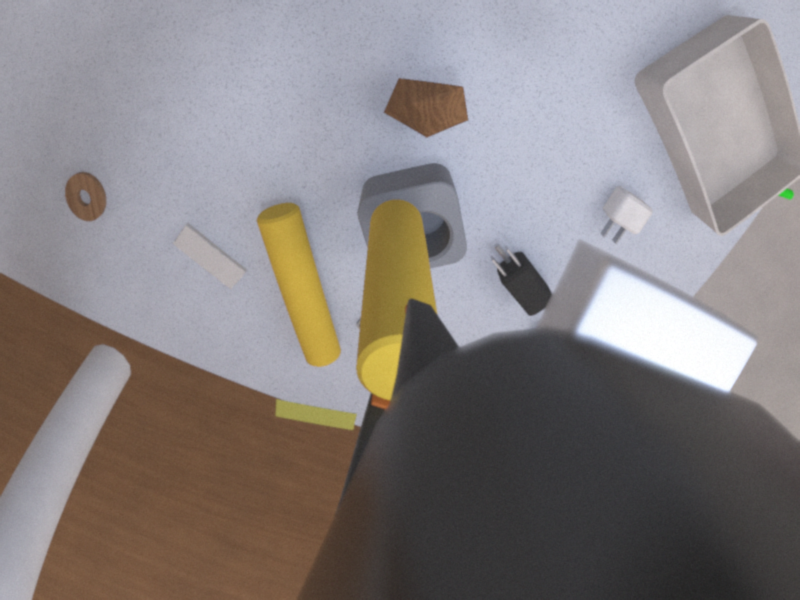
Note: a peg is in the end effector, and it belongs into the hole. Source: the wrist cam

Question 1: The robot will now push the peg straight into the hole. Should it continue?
No. Shift the peg 16.6 mm right and 13.9 mm away from the camera. Then push it straight in.
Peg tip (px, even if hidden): [396, 222]
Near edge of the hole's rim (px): [423, 213]
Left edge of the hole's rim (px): [398, 238]
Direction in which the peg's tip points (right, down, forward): [-0.02, -0.54, 0.84]
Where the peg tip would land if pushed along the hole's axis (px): [396, 218]
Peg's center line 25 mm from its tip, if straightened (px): [396, 241]
